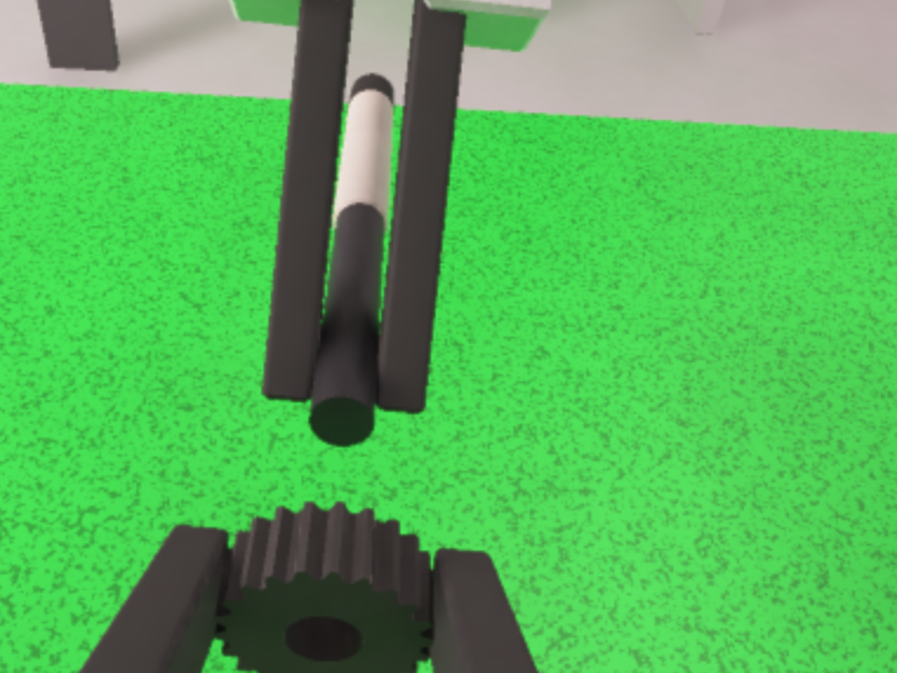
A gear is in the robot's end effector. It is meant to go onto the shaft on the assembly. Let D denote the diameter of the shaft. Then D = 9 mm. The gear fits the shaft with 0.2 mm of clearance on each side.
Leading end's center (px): (330, 569)
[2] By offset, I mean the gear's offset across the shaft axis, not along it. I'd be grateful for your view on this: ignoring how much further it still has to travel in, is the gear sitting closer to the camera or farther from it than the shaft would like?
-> farther
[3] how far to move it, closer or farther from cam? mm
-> closer, 9 mm
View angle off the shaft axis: 41.3°
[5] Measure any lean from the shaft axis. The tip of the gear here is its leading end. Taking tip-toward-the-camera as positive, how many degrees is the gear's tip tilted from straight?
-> 2.4 degrees
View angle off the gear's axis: 52.9°
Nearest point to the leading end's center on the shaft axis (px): (332, 520)
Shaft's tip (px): (341, 422)
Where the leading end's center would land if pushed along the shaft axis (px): (339, 470)
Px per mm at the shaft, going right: 7.4
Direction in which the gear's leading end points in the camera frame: [0.05, -0.65, 0.76]
